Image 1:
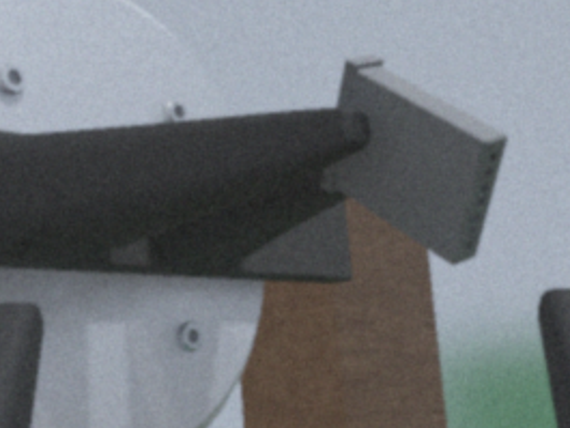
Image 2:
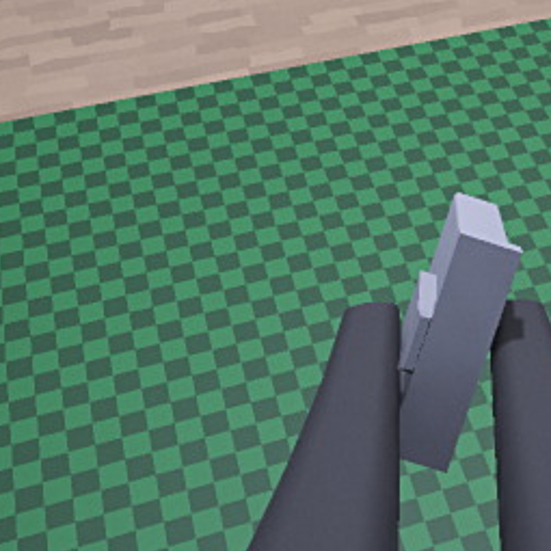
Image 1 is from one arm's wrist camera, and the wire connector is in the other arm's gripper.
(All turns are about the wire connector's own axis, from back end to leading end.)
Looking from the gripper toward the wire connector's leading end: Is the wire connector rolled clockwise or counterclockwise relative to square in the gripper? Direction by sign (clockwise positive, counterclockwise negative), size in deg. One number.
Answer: 19
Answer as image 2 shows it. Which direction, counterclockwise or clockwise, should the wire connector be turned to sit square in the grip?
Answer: Counterclockwise
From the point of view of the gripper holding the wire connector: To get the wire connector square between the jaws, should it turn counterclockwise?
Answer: Yes
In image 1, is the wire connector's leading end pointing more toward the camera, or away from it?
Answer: Toward
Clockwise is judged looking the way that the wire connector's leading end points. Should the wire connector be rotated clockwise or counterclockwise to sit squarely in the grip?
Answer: Counterclockwise
